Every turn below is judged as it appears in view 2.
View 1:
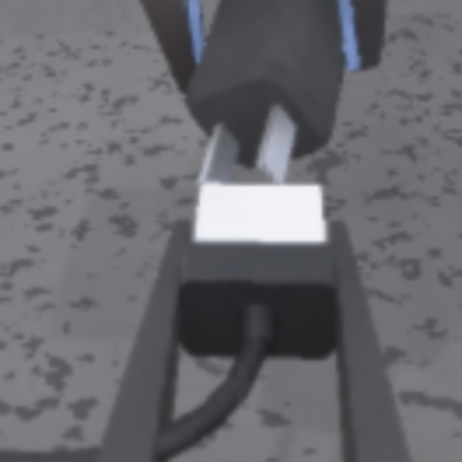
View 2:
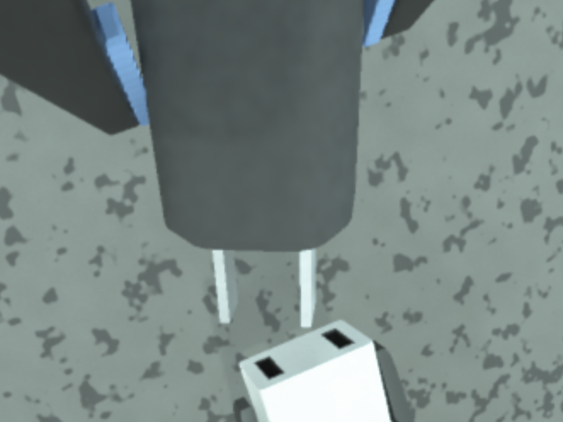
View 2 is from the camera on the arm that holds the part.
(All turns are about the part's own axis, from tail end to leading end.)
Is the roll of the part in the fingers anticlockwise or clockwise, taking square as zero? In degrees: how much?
Clockwise, 22°
